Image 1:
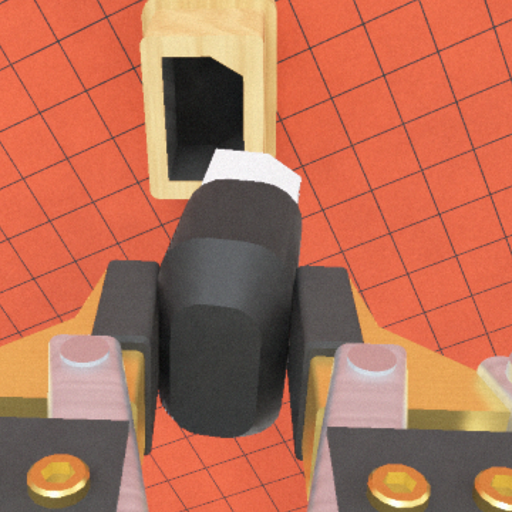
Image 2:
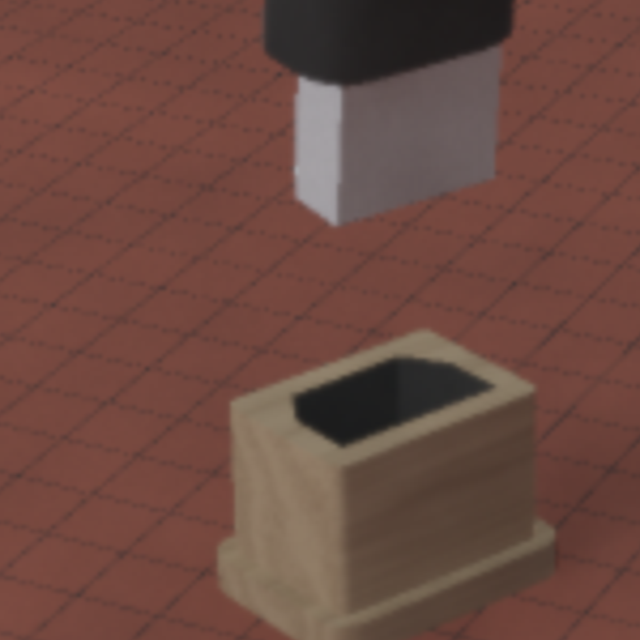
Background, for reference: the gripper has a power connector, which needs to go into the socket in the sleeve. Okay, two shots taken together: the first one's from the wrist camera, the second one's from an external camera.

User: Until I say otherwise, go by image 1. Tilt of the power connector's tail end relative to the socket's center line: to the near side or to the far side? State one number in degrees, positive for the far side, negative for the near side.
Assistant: 1
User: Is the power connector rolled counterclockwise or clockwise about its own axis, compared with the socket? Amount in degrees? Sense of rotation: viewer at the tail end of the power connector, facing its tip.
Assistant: Clockwise, 4°
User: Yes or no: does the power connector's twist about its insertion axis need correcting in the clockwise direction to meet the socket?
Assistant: No
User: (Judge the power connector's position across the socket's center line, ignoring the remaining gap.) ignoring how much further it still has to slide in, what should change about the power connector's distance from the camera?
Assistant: make it closer
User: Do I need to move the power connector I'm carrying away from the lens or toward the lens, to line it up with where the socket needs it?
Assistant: I need to move it toward the lens.
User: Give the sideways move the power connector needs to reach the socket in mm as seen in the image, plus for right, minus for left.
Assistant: -9.4 mm
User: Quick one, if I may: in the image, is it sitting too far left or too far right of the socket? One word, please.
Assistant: right
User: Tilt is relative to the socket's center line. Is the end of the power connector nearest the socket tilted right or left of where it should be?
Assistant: right
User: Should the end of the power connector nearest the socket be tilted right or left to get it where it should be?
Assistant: left
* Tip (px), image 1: (255, 217)
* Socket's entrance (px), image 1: (204, 121)
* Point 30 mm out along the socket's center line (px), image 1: (188, 200)
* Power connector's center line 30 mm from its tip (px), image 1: (225, 330)
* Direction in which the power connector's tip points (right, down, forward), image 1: [0.15, -0.50, 0.85]
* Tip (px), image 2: (382, 181)
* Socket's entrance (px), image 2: (382, 396)
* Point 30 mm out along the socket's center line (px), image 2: (375, 132)
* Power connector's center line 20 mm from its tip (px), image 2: (389, 10)
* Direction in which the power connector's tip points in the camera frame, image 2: [0.00, 0.90, 0.43]
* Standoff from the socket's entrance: 19.6 mm
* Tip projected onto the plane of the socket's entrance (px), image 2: (387, 347)
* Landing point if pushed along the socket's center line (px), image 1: (257, 164)
